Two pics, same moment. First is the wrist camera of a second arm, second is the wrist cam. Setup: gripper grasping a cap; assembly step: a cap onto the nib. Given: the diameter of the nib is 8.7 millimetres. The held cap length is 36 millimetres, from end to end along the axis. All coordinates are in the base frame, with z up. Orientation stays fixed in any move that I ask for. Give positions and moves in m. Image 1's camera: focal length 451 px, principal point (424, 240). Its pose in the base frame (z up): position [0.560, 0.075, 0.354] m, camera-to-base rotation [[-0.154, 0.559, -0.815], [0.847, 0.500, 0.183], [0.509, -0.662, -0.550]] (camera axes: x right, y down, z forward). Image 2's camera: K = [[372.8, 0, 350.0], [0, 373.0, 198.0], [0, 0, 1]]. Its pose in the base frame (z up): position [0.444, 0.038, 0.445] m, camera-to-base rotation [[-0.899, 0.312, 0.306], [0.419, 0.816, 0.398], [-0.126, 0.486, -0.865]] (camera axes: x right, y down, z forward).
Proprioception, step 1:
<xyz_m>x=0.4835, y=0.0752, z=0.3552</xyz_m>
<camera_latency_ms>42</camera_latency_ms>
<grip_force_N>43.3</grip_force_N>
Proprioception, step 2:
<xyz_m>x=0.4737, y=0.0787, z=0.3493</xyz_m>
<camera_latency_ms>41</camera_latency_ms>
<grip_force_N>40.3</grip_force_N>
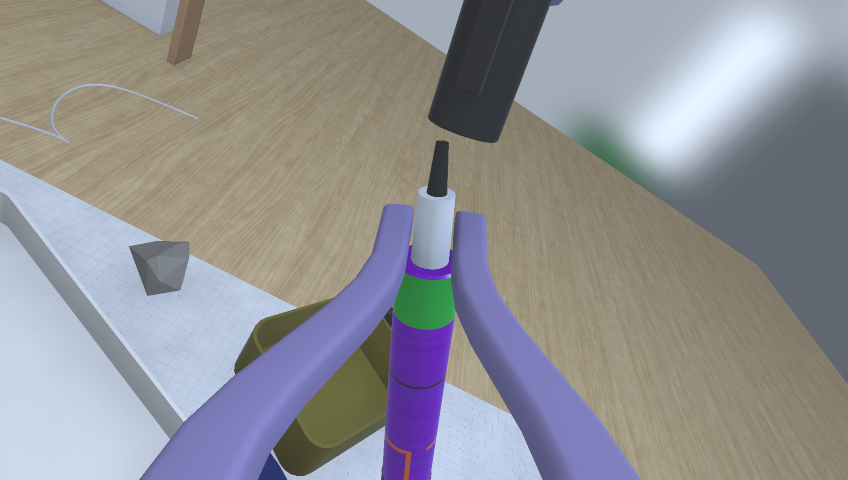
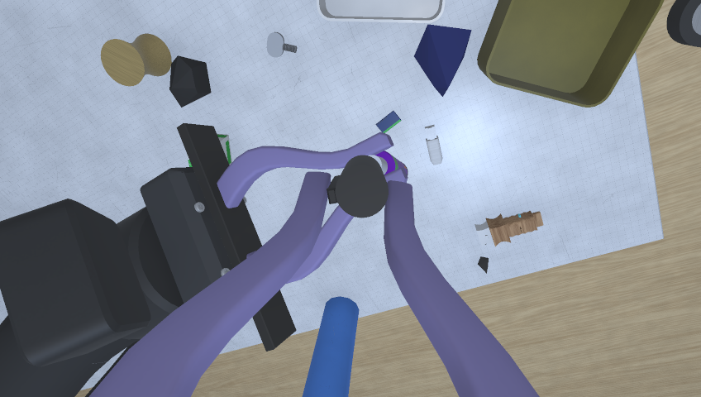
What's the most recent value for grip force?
40.3 N

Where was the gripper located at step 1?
x=0.4835, y=0.0752, z=0.3552

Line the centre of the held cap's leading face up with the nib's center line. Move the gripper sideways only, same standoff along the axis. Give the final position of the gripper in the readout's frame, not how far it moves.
x=0.4714, y=0.0755, z=0.3474
